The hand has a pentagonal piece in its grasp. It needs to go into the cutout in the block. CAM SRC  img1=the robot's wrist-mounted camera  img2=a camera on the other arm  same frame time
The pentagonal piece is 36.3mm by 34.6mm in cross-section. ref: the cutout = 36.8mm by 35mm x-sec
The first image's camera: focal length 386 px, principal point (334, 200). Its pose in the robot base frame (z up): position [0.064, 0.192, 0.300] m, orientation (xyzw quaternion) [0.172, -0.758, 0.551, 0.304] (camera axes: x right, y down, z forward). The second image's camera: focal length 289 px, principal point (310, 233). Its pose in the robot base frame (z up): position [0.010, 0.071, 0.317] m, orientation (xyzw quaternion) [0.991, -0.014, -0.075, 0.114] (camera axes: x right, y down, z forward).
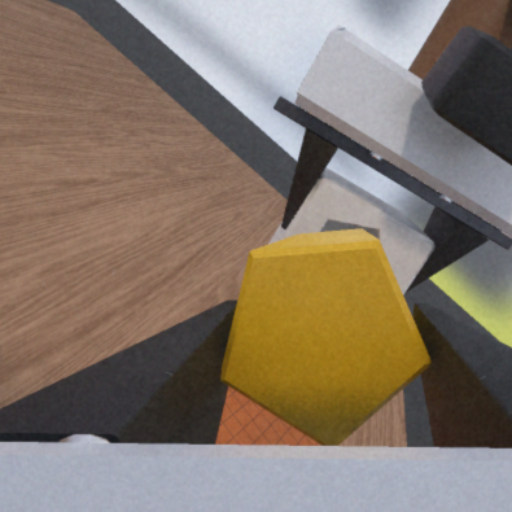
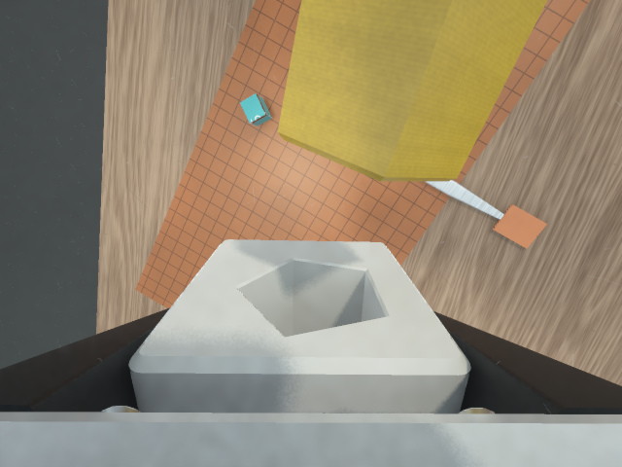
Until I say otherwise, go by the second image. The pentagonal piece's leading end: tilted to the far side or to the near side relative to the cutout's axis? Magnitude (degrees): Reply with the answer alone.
far side, 9 deg

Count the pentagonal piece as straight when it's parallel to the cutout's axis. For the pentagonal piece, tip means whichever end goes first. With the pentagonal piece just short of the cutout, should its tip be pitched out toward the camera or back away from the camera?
Out toward the camera

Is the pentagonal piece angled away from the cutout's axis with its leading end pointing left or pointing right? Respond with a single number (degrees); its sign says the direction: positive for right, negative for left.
-13

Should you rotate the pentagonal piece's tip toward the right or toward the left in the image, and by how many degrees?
Toward the right, 13°

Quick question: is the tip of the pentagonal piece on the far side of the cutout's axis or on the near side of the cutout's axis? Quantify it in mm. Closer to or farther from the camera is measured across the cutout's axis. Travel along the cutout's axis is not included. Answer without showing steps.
near side, 0.9 mm

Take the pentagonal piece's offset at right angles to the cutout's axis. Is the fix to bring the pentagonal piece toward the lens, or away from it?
Away from the lens, 0.9 mm.

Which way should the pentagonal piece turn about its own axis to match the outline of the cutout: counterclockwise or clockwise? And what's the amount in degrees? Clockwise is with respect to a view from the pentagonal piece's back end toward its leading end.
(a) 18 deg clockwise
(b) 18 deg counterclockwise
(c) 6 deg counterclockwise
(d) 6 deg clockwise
a
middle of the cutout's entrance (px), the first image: (344, 258)
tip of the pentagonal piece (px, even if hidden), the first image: (333, 274)
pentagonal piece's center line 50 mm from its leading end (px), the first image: (327, 308)
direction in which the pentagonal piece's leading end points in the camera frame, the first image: [0.03, 0.04, 1.00]
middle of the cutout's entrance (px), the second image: (313, 287)
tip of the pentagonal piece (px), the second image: (363, 154)
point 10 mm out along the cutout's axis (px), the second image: (314, 251)
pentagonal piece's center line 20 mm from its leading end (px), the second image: (400, 45)
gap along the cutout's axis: 33.2 mm
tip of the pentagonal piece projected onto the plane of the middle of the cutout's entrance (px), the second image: (352, 292)
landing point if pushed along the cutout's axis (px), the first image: (328, 244)

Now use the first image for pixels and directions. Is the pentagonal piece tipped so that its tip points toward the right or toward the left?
Its tip points toward the right.

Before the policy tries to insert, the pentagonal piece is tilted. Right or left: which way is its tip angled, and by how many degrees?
Right, 2 degrees
